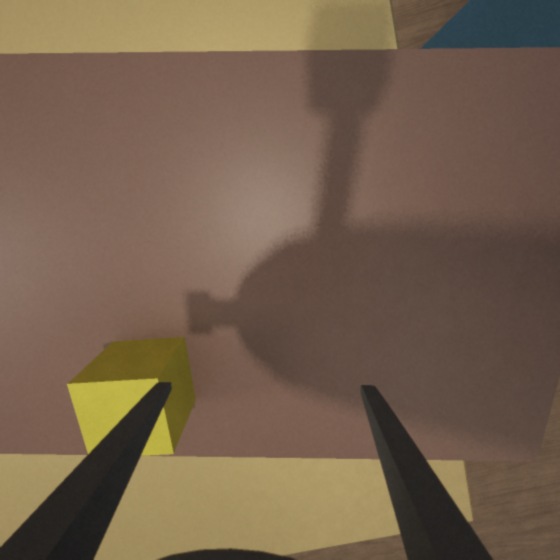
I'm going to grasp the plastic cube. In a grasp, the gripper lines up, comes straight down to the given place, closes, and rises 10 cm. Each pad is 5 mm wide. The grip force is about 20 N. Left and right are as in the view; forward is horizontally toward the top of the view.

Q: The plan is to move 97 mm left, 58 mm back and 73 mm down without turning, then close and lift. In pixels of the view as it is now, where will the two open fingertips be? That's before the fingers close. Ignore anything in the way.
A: (83, 394) and (207, 396)

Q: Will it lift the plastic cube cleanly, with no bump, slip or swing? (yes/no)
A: yes

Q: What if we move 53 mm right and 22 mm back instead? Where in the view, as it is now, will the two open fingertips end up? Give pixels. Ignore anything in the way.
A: (277, 423) and (461, 426)

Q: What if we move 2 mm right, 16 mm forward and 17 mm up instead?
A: (160, 376) and (377, 379)

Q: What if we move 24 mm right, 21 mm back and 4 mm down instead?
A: (221, 414) and (401, 418)

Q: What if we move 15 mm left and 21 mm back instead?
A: (146, 420) and (328, 423)

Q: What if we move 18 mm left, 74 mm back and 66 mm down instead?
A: (185, 418) and (311, 420)

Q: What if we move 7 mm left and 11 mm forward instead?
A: (154, 366) and (347, 369)
